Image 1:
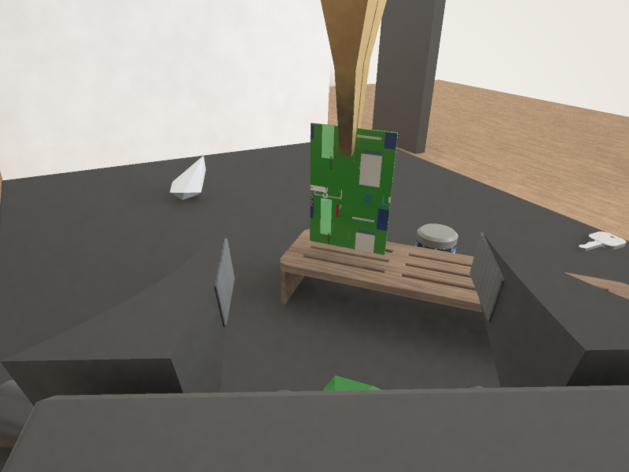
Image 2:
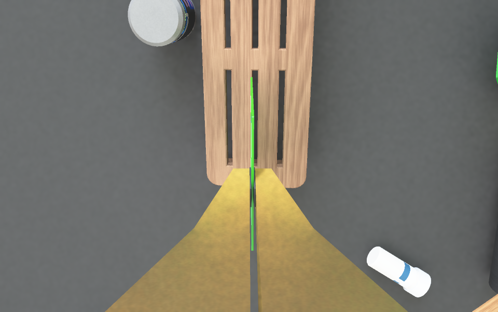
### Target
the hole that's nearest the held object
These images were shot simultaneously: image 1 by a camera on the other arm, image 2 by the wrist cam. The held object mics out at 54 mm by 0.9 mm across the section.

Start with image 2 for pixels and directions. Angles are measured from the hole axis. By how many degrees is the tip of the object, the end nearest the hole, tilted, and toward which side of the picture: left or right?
5° to the left

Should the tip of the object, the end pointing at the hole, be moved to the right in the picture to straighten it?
Yes

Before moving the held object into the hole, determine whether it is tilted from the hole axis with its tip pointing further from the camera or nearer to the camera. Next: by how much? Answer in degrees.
further, 2°

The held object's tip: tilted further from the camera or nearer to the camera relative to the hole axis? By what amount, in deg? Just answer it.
further, 2°

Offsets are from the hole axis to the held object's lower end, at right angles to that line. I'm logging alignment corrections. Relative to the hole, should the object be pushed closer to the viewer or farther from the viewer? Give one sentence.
It should be pushed closer to the viewer.

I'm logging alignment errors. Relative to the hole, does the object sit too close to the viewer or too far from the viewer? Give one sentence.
It sits too far from the viewer.
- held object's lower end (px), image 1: x=346, y=247
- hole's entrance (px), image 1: x=348, y=253
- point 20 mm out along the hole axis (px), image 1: x=350, y=227
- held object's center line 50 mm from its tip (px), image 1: x=350, y=182
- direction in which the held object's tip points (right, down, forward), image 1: [-0.01, 0.85, 0.53]
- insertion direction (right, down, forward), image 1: [-0.03, 0.89, 0.45]
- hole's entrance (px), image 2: x=254, y=120
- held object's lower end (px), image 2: x=251, y=125
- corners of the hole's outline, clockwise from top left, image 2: x=251, y=70, x=257, y=70, x=257, y=166, x=251, y=166
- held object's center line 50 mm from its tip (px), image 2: x=251, y=155
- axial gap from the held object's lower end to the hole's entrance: 3.2 mm
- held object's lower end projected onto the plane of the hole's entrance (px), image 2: x=251, y=123
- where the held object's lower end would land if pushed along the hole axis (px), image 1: x=346, y=251

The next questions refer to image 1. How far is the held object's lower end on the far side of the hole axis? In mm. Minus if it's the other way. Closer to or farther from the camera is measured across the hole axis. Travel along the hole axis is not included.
2.1

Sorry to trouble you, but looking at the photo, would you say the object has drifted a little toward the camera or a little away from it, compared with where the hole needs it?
away
